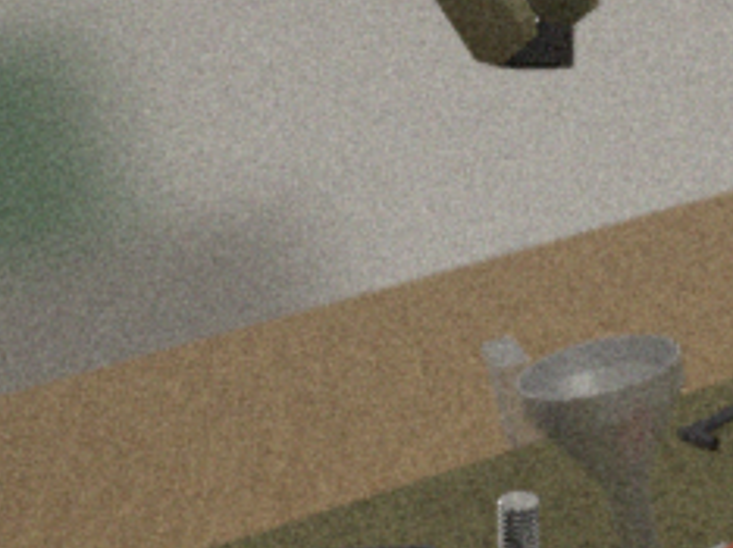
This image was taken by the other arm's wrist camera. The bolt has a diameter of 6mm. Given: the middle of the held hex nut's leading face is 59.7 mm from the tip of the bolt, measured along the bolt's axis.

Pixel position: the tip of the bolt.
x=518, y=499
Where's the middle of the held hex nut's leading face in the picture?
x=531, y=67
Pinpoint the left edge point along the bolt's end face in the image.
x=497, y=500
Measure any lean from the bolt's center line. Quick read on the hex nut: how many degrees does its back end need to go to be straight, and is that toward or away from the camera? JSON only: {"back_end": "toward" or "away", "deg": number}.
{"back_end": "toward", "deg": 7}
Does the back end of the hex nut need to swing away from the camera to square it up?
No
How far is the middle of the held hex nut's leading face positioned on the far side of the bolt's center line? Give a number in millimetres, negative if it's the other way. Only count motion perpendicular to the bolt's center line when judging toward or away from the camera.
+0.7
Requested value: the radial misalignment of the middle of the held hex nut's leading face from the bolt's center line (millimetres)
1.8 mm
